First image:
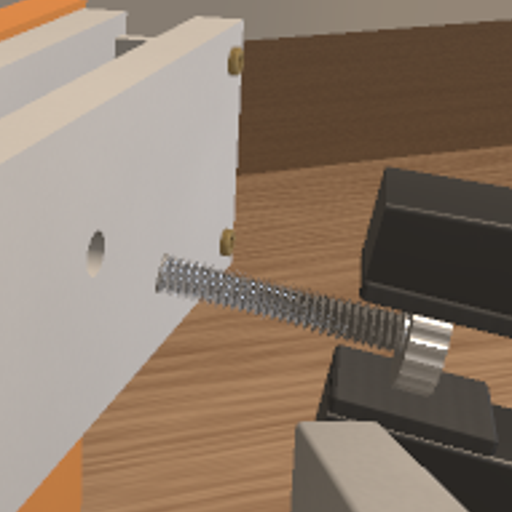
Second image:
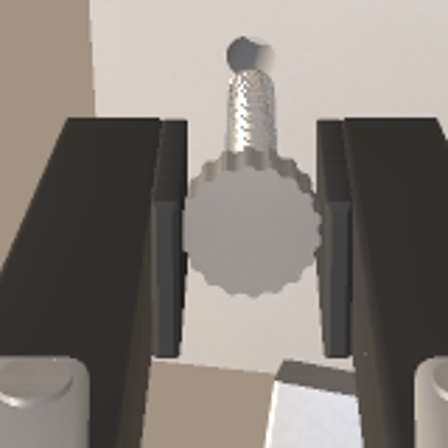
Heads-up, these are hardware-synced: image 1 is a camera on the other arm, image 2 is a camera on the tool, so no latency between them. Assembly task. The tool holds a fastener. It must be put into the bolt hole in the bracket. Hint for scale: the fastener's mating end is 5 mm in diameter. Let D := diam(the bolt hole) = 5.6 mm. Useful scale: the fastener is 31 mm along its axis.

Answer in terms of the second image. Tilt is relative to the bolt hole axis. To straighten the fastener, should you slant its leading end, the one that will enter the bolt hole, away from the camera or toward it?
toward

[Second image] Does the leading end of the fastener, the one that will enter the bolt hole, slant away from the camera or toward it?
away

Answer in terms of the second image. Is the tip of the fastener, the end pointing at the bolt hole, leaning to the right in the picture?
No

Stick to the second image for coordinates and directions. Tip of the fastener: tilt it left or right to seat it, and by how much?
Right by 6.4°

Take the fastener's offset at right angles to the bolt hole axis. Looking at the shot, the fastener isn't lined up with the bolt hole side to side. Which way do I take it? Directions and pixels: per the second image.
Left

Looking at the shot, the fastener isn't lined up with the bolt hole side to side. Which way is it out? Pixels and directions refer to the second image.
Right

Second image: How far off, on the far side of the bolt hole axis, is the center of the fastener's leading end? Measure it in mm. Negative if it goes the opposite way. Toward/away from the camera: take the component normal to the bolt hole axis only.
-1

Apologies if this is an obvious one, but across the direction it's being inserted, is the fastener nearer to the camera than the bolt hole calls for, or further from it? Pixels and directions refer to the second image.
nearer

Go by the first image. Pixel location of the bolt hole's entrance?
[95, 253]

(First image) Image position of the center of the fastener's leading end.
[160, 272]

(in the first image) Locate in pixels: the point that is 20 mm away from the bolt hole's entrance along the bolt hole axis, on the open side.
[264, 282]

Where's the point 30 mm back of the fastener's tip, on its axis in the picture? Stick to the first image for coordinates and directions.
[428, 340]

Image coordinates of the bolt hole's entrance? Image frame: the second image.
[251, 58]

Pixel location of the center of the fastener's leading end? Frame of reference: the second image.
[251, 89]

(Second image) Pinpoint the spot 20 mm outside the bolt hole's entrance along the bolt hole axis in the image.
[217, 164]

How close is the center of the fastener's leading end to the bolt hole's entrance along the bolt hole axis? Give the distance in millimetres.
8 mm

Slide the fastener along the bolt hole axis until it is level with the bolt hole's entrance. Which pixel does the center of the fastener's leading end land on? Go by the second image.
[262, 51]

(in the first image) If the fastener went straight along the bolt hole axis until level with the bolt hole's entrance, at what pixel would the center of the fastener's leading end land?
[98, 261]
